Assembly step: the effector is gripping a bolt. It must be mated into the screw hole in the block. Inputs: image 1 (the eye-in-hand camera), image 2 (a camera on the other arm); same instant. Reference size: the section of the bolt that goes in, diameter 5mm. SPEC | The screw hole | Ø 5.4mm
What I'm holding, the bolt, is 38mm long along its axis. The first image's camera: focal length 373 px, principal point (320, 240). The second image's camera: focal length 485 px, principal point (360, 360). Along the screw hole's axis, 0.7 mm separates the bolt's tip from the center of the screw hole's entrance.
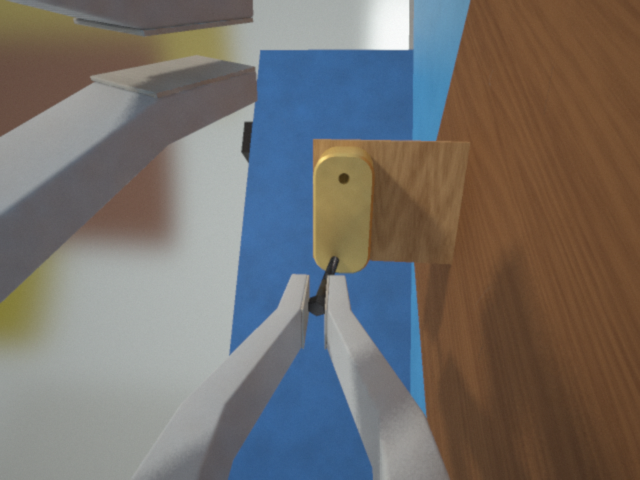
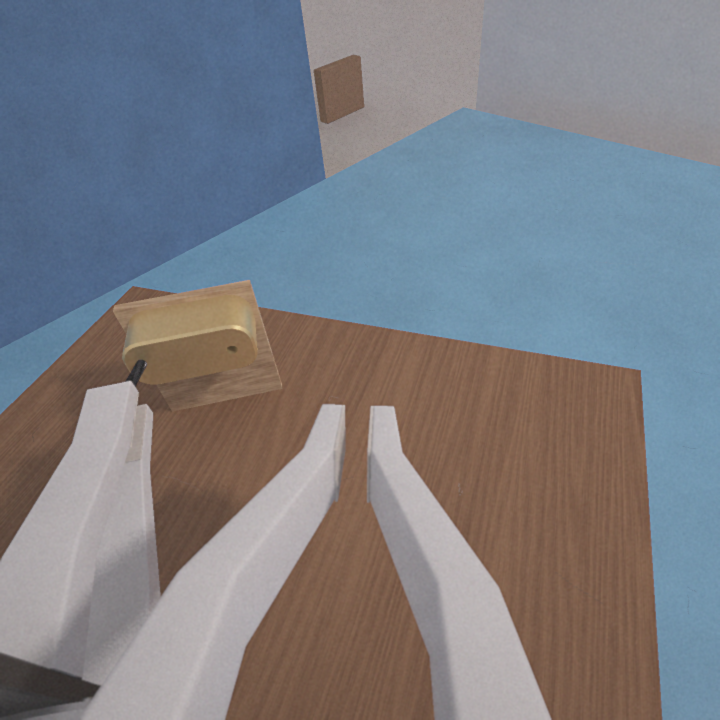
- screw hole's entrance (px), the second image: (232, 349)
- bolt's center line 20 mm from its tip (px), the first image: (325, 283)
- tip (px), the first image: (334, 259)
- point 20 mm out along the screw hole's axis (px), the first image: (342, 189)
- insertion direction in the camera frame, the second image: [-0.20, -0.69, 0.69]
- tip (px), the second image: (142, 363)
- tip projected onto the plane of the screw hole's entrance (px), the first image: (334, 259)
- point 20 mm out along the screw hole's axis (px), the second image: (232, 379)

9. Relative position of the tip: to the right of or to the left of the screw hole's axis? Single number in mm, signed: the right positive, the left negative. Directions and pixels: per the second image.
-40.4

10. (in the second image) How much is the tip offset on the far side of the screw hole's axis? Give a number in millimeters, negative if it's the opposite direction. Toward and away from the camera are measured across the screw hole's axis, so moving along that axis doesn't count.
12.3

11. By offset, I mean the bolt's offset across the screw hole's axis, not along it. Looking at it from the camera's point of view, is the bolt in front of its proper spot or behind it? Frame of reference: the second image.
behind
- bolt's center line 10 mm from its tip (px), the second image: (134, 376)

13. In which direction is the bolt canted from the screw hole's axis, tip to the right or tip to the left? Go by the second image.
right

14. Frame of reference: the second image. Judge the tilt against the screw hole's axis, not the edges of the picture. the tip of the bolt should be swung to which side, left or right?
left
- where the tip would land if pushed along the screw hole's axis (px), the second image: (142, 362)
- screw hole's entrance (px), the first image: (344, 178)

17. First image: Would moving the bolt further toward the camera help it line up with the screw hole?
Yes

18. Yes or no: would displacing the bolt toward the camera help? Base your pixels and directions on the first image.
Yes
